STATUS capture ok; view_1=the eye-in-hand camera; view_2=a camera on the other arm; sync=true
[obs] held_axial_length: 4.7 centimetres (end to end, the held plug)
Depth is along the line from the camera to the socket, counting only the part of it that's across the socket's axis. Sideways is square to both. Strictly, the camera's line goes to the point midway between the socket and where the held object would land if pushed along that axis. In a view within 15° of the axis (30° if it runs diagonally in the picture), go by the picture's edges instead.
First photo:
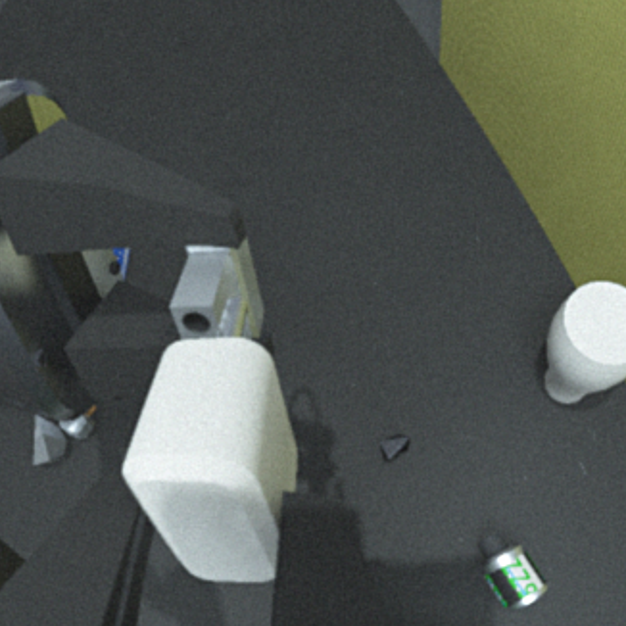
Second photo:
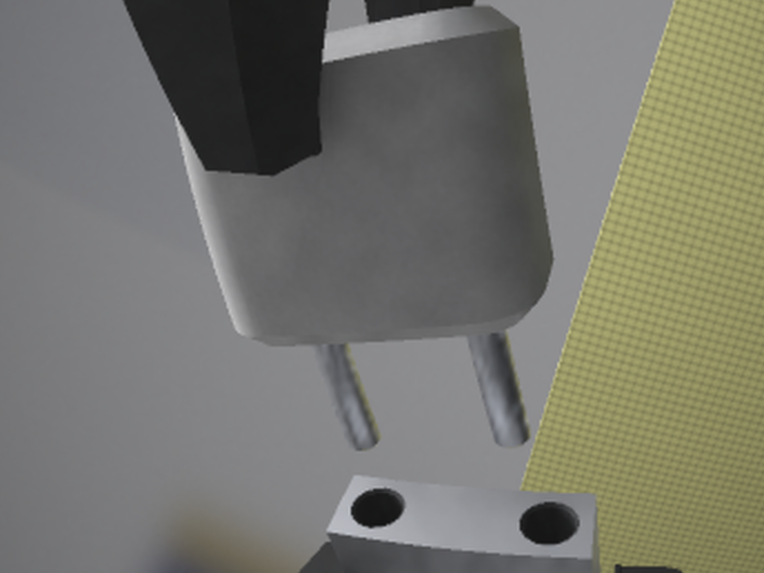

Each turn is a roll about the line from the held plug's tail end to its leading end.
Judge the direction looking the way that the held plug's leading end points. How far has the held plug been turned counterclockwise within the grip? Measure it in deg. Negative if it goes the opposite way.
8
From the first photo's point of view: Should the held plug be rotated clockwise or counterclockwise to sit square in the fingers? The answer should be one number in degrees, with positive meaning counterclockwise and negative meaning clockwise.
-8
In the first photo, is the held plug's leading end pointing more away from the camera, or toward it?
away
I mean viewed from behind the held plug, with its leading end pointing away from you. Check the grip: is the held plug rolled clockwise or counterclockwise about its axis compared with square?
counterclockwise
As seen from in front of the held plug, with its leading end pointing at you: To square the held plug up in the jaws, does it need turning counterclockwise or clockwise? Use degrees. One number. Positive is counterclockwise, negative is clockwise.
8
